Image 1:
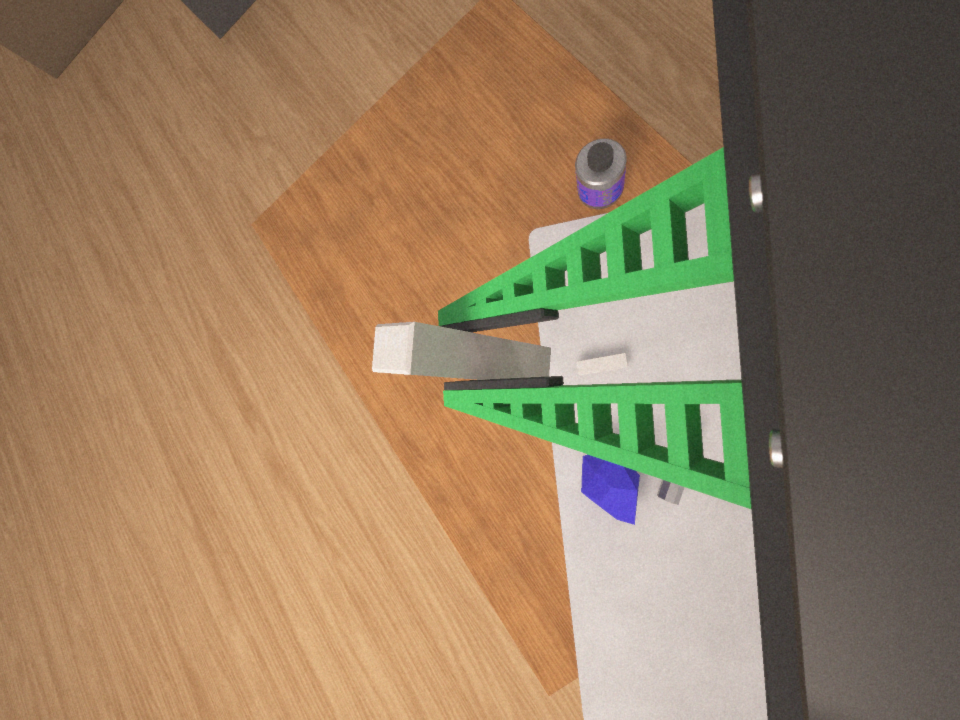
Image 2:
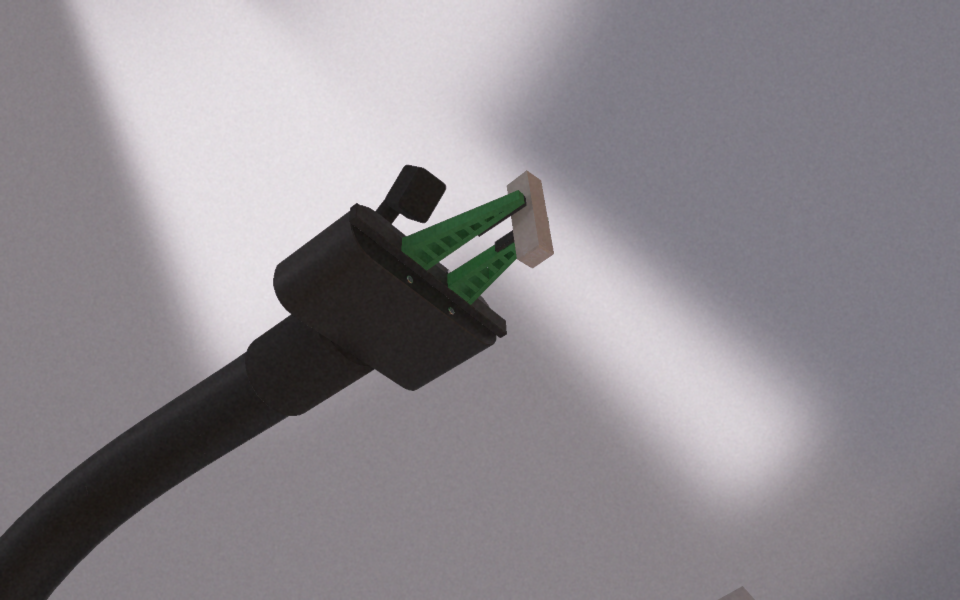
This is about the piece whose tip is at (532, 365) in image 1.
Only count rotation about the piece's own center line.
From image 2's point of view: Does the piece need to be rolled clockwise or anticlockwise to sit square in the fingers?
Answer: Clockwise

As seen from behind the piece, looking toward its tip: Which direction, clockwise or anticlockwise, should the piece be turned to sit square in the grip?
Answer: Anticlockwise

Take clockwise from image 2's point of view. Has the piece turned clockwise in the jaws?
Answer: No

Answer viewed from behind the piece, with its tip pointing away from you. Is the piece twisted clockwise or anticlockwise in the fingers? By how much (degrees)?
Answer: Clockwise, 5°
